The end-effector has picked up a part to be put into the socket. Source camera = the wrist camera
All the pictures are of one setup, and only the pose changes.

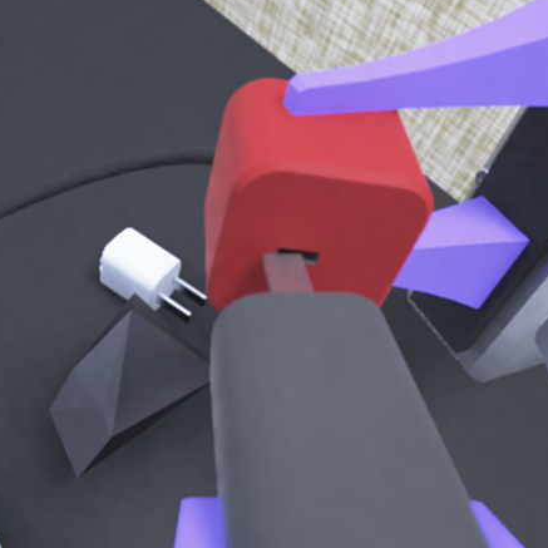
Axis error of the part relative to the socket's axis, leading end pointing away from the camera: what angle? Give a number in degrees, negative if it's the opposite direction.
12

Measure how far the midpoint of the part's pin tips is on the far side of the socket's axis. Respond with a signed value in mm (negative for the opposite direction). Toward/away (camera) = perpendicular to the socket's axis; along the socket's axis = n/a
-0.5

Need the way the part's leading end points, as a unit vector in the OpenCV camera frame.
[-0.03, -0.63, 0.77]

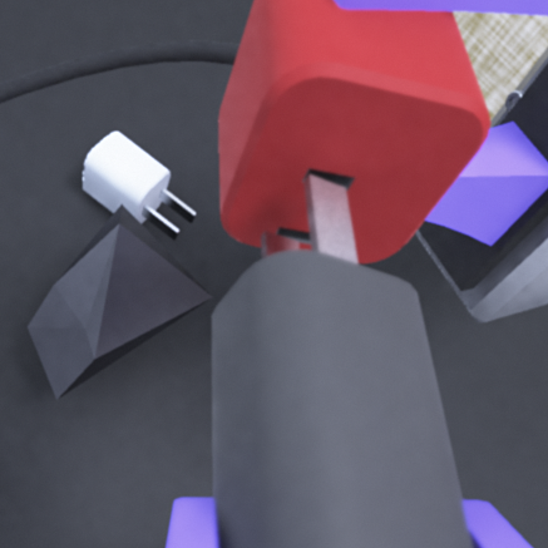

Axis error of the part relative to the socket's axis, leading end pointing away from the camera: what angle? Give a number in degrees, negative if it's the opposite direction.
0

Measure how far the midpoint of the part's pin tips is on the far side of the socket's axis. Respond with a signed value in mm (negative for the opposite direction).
-2.6

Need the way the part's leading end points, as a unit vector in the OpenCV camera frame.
[0.00, -0.87, 0.50]

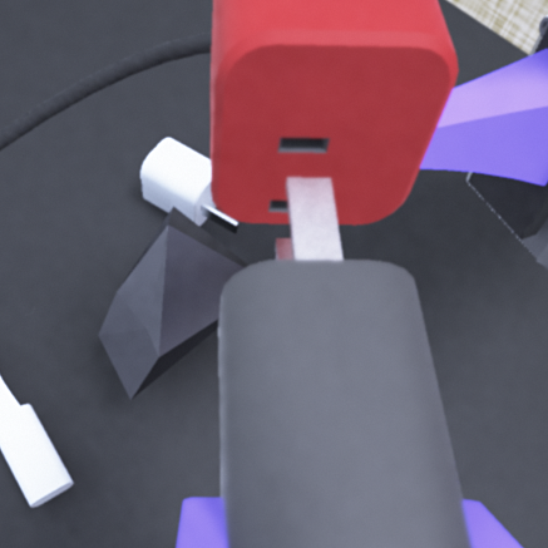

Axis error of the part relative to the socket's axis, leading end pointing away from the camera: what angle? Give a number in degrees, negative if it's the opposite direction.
0

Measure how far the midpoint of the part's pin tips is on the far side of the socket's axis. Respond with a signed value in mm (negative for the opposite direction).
0.0

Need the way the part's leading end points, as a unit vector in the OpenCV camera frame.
[0.00, -0.87, 0.50]

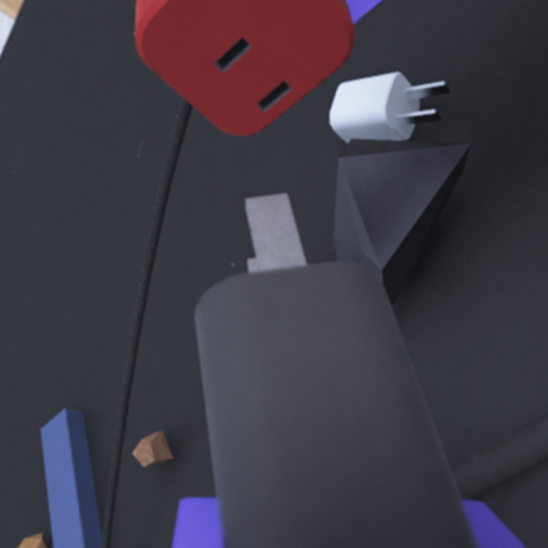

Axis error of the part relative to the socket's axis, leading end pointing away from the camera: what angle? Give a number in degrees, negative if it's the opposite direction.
2

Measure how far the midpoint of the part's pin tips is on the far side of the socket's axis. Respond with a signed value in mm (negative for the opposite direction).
-1.7

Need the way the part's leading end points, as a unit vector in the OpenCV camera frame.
[-0.10, -0.82, 0.57]

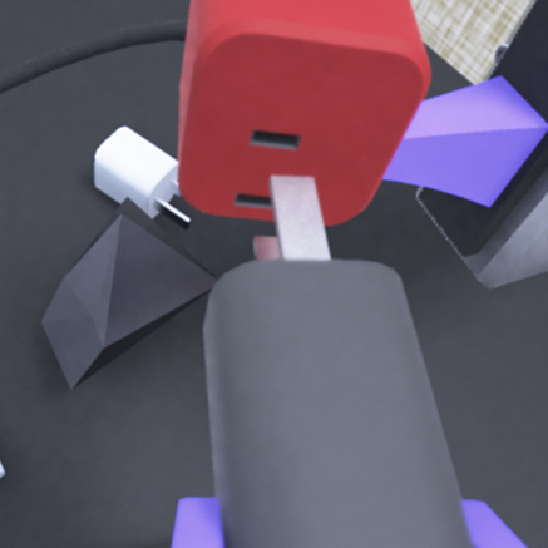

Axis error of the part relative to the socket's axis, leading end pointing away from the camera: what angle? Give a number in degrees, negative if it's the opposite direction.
-1

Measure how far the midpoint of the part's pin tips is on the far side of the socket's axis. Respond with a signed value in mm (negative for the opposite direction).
0.5

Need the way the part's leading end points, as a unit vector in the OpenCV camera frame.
[-0.06, -0.87, 0.49]
